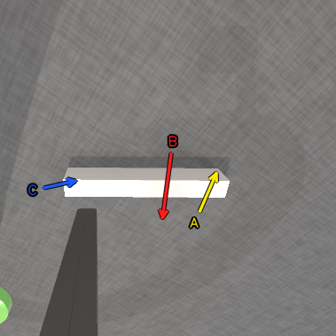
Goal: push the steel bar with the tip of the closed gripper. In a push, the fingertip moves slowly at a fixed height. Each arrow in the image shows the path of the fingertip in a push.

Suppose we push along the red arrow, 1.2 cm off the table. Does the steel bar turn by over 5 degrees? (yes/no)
yes
